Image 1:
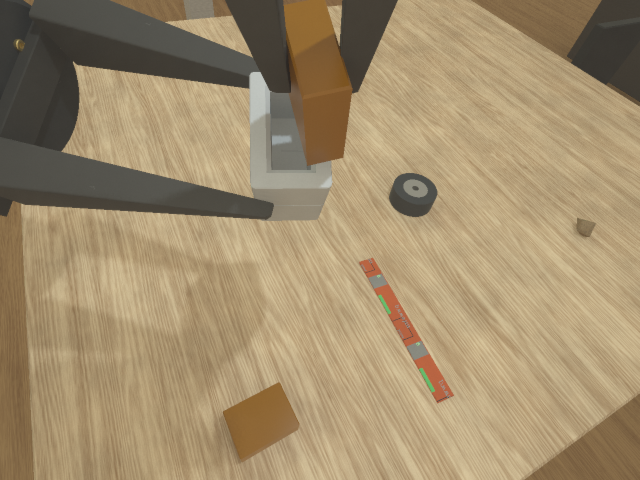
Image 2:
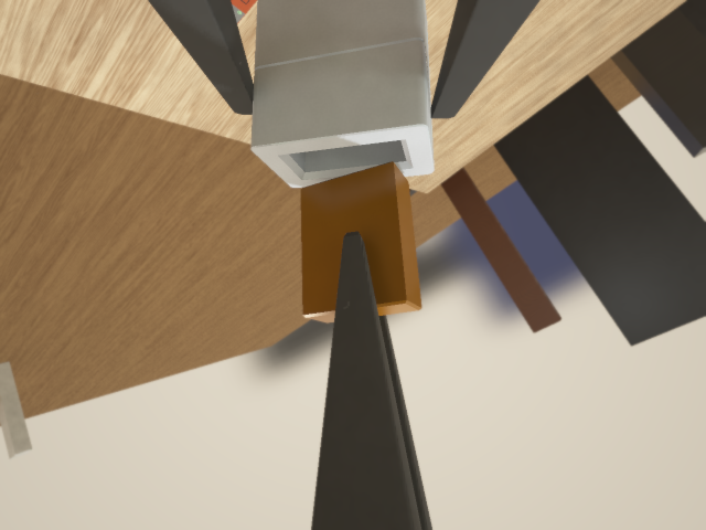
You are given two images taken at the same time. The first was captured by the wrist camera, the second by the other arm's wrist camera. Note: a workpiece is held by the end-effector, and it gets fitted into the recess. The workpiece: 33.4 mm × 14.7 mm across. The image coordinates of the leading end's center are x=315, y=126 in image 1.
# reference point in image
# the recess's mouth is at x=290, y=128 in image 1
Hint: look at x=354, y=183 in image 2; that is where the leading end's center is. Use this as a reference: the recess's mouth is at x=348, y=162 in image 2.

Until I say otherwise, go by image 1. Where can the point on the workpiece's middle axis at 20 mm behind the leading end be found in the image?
x=314, y=96
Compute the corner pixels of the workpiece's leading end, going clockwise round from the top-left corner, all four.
x=291, y=96, x=321, y=90, x=340, y=157, x=308, y=164
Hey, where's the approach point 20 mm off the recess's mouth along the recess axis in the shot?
x=291, y=102
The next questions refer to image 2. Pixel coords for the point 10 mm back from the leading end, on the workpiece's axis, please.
x=356, y=210
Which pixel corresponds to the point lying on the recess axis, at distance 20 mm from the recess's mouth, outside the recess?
x=348, y=223
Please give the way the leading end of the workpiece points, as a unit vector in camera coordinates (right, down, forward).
[-0.05, -0.95, 0.30]
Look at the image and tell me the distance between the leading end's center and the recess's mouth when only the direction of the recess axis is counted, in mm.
3.0
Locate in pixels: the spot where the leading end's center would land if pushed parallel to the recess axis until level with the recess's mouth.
x=354, y=174
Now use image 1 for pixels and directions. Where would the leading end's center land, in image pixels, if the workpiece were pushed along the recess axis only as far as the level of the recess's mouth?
x=314, y=129
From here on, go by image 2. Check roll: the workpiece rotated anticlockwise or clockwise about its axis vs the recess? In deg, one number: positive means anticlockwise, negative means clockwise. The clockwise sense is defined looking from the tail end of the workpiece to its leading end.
+11
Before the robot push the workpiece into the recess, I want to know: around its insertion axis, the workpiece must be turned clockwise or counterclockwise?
Clockwise
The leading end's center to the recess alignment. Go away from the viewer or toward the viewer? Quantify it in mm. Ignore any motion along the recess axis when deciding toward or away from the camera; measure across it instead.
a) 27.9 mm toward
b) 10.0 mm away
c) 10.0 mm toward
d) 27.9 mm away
c
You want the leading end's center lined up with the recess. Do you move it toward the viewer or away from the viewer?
toward
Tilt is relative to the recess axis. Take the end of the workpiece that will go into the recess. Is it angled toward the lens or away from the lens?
Away from the lens
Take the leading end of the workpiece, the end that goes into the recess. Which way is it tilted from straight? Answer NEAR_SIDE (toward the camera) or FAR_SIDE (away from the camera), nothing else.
FAR_SIDE
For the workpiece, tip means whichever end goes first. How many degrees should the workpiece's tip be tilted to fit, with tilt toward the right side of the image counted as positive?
3°
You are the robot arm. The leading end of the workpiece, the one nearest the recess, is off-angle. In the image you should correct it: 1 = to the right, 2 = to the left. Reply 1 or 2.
1
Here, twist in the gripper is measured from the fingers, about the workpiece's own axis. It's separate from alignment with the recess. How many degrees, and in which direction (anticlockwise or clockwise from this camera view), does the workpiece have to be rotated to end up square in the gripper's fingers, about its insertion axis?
15°, clockwise
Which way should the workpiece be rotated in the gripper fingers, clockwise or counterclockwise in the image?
Clockwise
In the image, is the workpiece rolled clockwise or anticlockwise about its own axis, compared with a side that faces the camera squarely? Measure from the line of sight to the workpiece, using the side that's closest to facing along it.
anticlockwise
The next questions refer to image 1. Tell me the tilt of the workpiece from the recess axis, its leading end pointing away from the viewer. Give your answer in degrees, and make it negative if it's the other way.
-3
